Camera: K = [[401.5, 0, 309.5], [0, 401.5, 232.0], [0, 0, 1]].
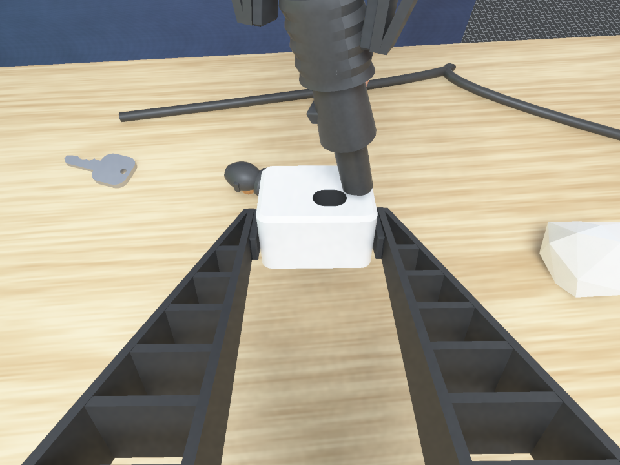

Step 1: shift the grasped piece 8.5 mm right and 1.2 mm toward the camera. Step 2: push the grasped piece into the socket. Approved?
Not yet. That move goes the wrong way. Tilt the grasped piece's rear end 12° right and 7° away from the camera, pivoting on its tip. Turn it 21° counterclockwise, as seen from its rear end. Shift the grasped piece 8.5 mm left and 1.2 mm toward the camera. Then guide it straight in.
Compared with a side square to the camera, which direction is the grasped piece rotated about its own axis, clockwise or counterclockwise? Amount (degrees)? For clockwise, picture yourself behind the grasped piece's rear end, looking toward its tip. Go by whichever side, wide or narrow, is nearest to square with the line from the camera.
clockwise, 23°
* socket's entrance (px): [329, 197]
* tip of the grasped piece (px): [357, 187]
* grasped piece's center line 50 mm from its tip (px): [325, 21]
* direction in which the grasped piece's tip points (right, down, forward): [0.23, 0.63, 0.75]
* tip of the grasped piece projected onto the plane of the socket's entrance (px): [356, 196]
